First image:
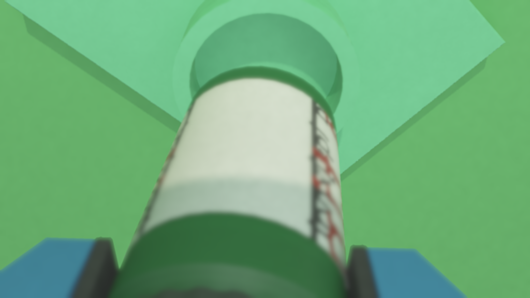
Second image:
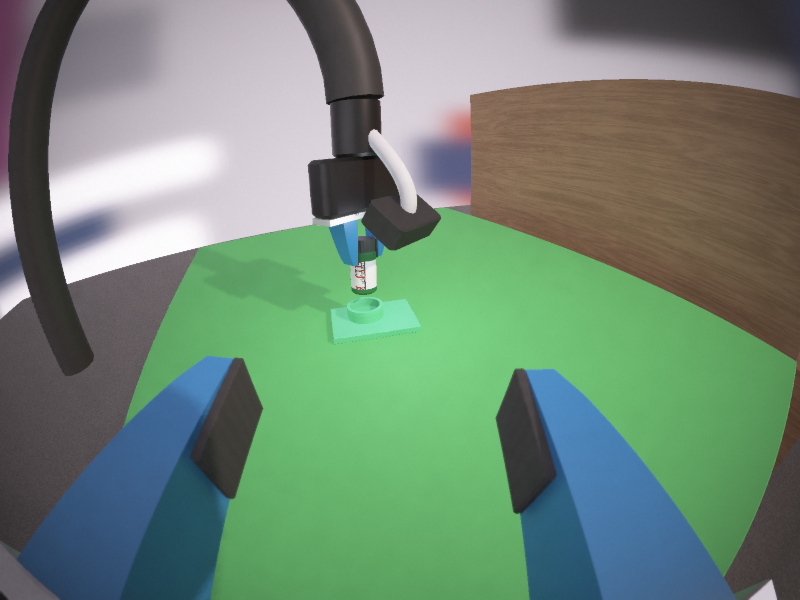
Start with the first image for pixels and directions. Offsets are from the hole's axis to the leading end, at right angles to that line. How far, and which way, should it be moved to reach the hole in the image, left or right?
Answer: 1 mm right

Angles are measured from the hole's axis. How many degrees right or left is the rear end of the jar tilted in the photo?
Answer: 5° left.

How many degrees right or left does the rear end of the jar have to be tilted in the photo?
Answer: 5° right.
